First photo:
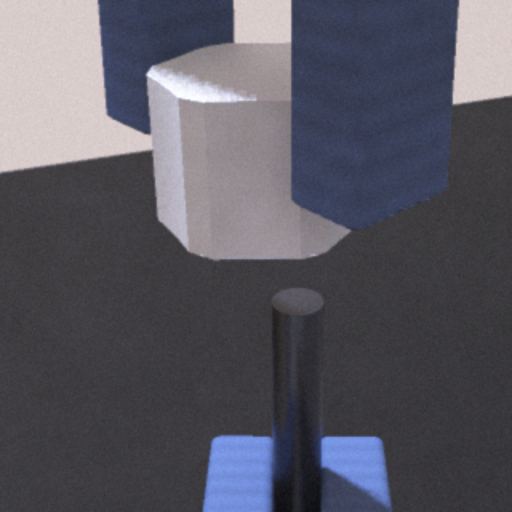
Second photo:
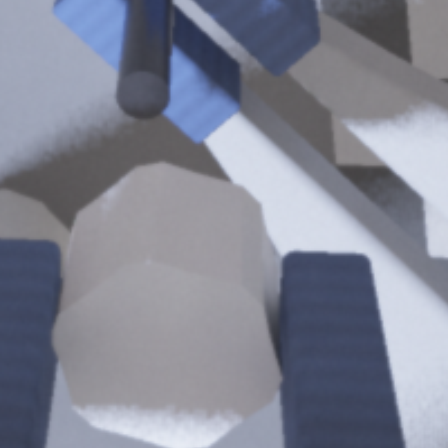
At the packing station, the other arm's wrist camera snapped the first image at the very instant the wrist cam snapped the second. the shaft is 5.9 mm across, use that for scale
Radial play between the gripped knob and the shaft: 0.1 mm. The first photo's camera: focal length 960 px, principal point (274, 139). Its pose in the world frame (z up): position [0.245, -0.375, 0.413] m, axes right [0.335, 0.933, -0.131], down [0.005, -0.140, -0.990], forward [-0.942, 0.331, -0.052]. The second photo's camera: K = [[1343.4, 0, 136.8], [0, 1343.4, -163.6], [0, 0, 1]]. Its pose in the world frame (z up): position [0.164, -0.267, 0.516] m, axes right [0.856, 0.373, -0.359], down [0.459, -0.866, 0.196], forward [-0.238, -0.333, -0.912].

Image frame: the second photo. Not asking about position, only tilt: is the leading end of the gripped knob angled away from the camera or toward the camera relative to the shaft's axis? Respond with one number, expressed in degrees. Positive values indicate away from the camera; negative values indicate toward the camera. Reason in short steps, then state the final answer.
If it were straight, the gripped knob would be seen about 37° from end-on
It's seen about 37° from end-on
Its tail end leans 37 - 37 = 0°
Answer: 0
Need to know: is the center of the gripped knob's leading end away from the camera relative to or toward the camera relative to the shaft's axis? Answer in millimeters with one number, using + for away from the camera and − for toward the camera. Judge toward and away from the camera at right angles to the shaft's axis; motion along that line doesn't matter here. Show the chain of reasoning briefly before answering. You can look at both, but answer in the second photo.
The second photo: leading end at (174, 250), shaft at (142, 95)
The first photo: leading end at (263, 215), shaft at (297, 301)
Let g be the gap along the axis, d the offset away from the second photo's camera, and s the offset to the right in the second photo
s ≈ 4.1 mm
In the second photo it looks 14.8 mm out along the axis: 0.52 g + 0.86 d - 0.02 s = 14.8
In the first photo it looks 8.4 mm out along the axis: 0.85 g - 0.35 d - 0.39 s = 8.4
Solving: g = 15.1 mm, d = 8.2 mm
Answer: 8.2
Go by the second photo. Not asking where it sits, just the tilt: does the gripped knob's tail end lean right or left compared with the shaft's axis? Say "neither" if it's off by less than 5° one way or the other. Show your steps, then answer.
Leading end at (174, 250)
10 mm back along its center line: (169, 318)
If it were straight, that would be at (172, 319)
The difference has a component of 3.5 px left
At about 10.85 px/mm, that's 3.5 / 10.85 = 0.3 mm
Its tail end leans asin(0.3 / 10) = 2° that way, so its leading end points right
Answer: neither
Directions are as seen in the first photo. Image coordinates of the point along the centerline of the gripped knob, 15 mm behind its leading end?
(258, 70)
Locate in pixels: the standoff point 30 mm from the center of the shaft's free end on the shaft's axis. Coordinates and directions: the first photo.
(298, 46)
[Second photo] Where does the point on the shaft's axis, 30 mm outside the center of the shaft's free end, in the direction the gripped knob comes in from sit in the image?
(129, 276)
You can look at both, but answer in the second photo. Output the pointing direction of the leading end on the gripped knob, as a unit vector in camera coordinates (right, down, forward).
[0.08, -0.34, 0.94]
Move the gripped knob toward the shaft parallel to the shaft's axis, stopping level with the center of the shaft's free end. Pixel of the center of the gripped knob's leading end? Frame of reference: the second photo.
(177, 163)
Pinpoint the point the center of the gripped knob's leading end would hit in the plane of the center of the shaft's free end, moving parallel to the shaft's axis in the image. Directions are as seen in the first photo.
(265, 344)
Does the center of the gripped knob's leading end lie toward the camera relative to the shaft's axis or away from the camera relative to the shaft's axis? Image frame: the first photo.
Toward
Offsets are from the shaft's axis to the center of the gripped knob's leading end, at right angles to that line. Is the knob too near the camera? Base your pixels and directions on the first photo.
Yes
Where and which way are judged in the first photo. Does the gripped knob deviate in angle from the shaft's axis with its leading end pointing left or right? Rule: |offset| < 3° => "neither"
neither
